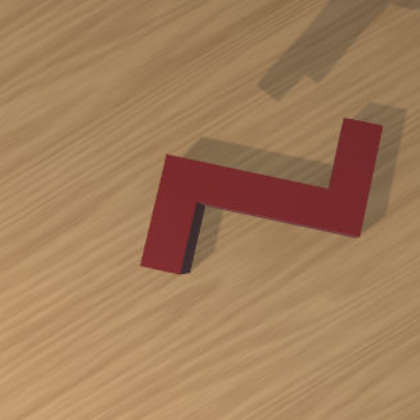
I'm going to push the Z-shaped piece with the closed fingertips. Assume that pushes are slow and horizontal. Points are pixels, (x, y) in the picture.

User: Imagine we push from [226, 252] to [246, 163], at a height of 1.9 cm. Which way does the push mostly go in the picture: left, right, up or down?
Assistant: up

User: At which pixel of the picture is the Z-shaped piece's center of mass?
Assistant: [264, 197]

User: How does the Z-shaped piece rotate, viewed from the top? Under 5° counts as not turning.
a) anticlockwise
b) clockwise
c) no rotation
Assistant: b
